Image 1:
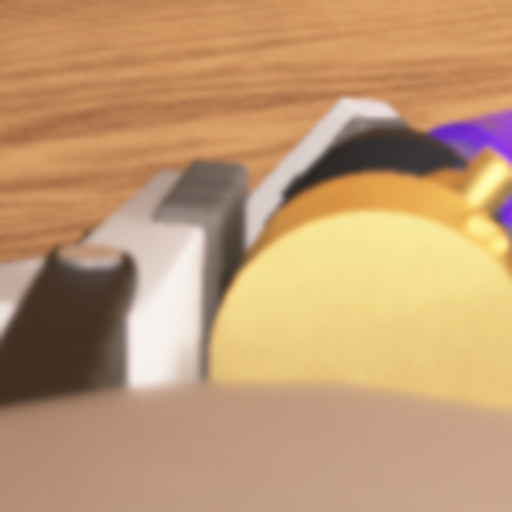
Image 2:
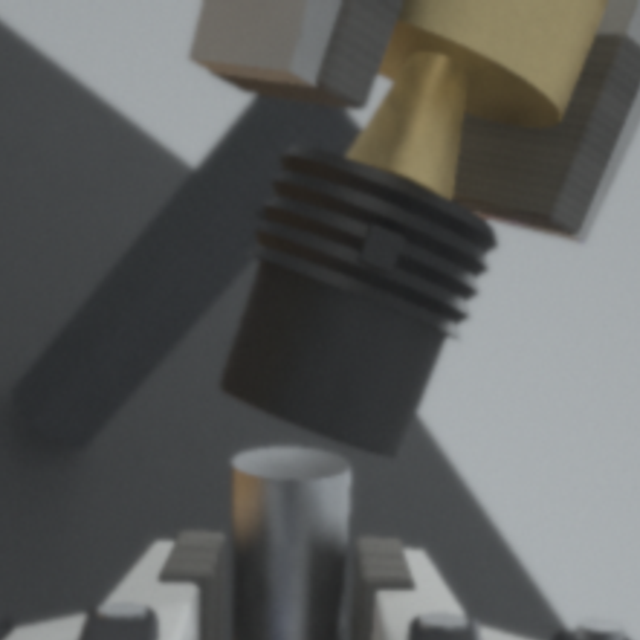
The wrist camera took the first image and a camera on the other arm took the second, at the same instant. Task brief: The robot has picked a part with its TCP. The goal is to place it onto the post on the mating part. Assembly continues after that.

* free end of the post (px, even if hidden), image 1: (384, 215)
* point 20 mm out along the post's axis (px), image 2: (296, 293)
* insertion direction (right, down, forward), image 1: [0.32, -0.25, 0.91]
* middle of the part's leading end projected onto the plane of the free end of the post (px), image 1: (405, 214)

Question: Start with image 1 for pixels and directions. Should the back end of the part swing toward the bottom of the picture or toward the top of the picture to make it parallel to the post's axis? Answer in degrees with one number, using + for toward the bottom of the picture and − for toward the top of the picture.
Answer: -12.6

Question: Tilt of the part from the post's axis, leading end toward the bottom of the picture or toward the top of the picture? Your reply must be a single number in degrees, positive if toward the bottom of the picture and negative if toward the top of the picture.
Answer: -12.6
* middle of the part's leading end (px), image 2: (309, 421)
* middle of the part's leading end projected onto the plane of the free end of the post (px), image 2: (308, 459)
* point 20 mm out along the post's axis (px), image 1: (323, 238)
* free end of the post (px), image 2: (291, 463)
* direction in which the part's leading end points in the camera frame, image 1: [-0.01, -0.36, 0.93]
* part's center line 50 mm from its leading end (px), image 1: (379, 350)

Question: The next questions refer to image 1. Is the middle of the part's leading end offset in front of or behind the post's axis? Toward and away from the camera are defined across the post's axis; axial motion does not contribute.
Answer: in front

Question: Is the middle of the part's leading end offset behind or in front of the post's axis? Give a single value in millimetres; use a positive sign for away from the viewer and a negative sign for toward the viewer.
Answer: -2.8
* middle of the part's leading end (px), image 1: (393, 219)

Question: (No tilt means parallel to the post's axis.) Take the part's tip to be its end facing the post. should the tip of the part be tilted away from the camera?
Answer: no

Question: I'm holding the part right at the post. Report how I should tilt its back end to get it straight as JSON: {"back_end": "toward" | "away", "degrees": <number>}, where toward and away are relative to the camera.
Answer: {"back_end": "away", "degrees": 16.1}
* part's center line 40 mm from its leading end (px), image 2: (432, 83)

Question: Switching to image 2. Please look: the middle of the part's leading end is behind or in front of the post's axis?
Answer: behind

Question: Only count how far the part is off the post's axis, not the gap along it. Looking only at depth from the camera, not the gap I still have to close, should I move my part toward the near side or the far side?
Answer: Toward the near side.
